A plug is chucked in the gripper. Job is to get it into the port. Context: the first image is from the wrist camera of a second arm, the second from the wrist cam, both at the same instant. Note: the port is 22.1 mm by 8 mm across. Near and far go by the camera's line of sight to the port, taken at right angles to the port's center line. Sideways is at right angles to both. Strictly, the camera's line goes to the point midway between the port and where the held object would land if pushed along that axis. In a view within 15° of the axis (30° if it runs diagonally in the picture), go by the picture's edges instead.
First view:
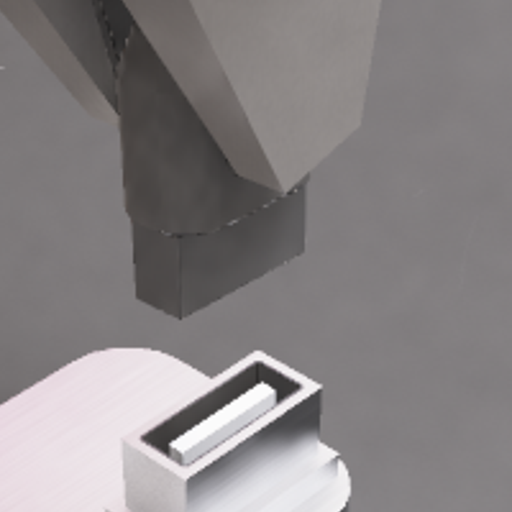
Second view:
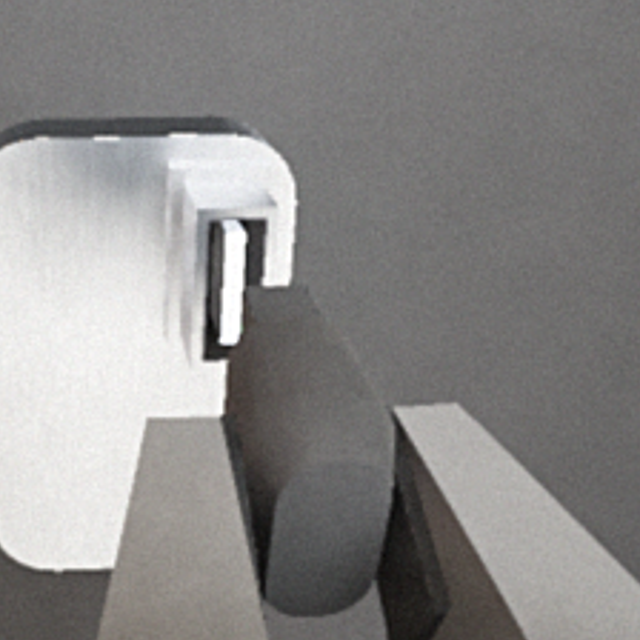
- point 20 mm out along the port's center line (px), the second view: [266, 363]
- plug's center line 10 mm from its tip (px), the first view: [220, 198]
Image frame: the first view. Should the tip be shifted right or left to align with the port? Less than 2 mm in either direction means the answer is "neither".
neither
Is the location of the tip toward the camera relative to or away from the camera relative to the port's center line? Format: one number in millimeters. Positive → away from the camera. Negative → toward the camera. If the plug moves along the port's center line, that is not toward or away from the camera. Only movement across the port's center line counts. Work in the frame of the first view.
0.0
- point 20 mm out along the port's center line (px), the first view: [222, 282]
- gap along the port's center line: 20.9 mm
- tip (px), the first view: [222, 275]
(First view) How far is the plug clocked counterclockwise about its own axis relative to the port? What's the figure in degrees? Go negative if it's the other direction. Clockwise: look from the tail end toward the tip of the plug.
0
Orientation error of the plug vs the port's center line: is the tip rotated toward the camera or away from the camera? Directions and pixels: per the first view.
toward
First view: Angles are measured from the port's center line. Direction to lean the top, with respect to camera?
Toward the camera.
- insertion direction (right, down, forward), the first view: [0.02, 0.69, 0.72]
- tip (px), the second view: [267, 367]
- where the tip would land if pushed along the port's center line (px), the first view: [222, 411]
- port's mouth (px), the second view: [233, 292]
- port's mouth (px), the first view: [223, 412]
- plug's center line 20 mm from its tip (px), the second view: [299, 460]
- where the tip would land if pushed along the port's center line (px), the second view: [233, 292]
